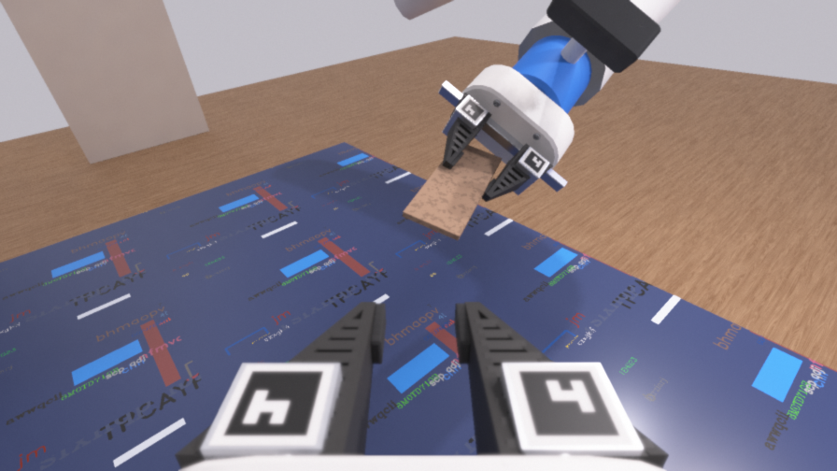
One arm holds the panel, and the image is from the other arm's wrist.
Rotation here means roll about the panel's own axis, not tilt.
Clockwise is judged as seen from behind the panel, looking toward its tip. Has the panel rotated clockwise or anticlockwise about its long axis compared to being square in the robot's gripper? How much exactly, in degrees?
18° clockwise
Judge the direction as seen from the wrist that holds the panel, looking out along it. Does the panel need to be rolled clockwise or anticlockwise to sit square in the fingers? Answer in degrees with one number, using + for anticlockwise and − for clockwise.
18
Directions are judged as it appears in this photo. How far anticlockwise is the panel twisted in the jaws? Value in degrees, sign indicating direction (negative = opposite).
18
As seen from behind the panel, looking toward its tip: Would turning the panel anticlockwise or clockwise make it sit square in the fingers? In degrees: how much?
18° anticlockwise
